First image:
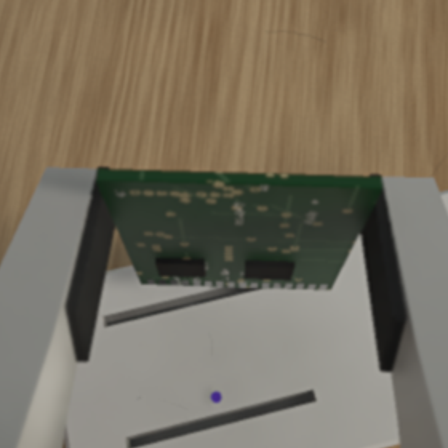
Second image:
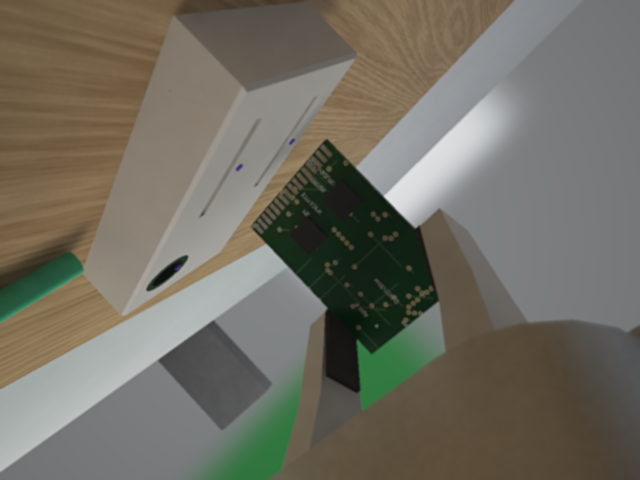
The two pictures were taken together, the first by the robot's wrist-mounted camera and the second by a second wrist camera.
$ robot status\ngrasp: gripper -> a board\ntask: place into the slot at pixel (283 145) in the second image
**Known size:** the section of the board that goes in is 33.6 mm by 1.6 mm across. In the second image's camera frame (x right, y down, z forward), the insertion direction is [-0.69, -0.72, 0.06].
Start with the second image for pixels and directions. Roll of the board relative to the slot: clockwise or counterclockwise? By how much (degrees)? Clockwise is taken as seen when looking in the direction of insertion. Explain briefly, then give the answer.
Across its leading end, its midline runs from [251, 225] to [326, 138]
Matched to the slot, that would run from [259, 220] to [318, 142]
So it's rolled about 16° clockwise
Answer: clockwise, 16°
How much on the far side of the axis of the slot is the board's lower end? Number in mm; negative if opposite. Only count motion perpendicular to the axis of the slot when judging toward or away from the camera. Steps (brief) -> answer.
The second image: leading end at [286, 184], slot at [283, 145]
The first image: leading end at [235, 283], slot at [193, 300]
Let g be the gap along the axis, d the offset away from the second image's camera, and s the offset to the right in the second image
s ≈ -6.6 mm
In the second image it looks 8.0 mm out along the axis: 0.97 g + 0.25 d + 0.01 s = 8.0
In the first image it looks 1.4 mm out along the axis: 0.23 g + 0.78 d + 0.58 s = 1.4
Solving: g = 7.1 mm, d = 4.6 mm
Answer: 4.6
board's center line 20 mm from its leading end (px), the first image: [236, 250]
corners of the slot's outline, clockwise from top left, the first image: [101, 316], [280, 272], [283, 283], [104, 327]
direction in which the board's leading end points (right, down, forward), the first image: [0.01, 0.36, 0.93]
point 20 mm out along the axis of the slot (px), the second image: [336, 200]
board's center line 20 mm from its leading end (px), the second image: [338, 238]
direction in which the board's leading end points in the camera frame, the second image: [-0.69, -0.72, 0.06]
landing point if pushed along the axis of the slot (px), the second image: [268, 165]
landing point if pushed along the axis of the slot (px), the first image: [235, 293]
